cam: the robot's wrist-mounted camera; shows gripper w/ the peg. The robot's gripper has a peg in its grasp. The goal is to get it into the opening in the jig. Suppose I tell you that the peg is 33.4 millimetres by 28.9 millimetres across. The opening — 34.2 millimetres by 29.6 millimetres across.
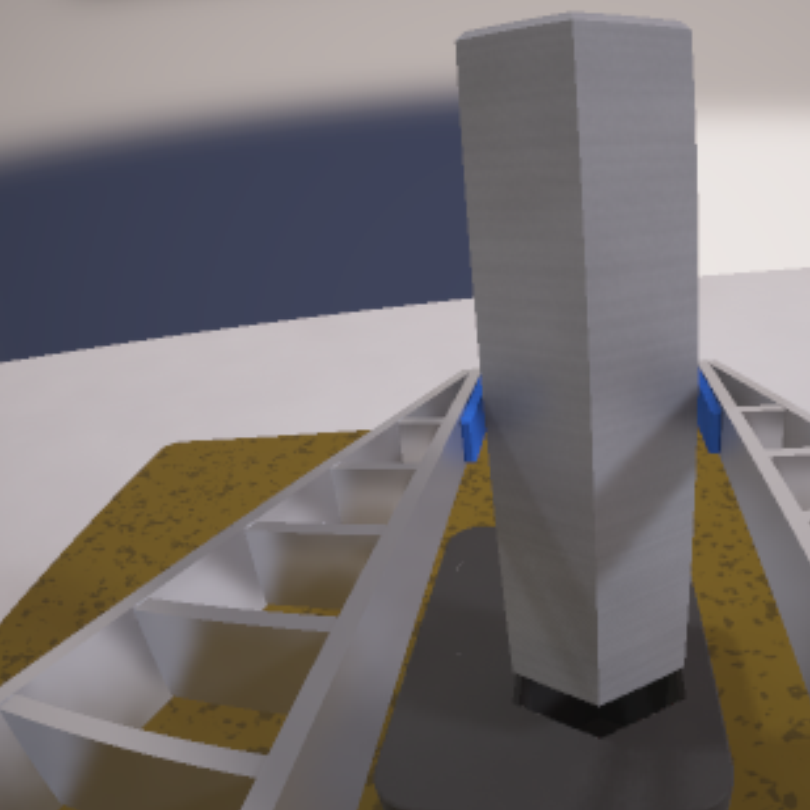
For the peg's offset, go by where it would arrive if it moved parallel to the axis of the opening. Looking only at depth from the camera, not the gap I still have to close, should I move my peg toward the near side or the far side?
Toward the far side.
